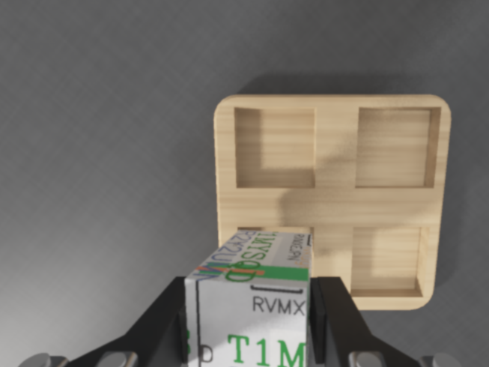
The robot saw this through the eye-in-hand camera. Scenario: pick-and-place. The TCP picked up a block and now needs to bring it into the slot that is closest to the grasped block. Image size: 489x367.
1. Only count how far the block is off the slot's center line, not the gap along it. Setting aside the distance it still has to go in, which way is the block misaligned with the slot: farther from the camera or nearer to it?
Nearer
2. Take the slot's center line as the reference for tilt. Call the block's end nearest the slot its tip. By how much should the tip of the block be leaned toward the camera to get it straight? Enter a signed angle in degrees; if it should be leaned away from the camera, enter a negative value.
3°
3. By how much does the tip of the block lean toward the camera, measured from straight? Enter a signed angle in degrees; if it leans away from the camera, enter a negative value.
-3°
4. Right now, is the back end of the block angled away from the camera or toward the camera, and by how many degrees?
Toward the camera, 3 degrees
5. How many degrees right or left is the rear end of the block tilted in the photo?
9° left.
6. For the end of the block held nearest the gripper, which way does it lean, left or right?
left
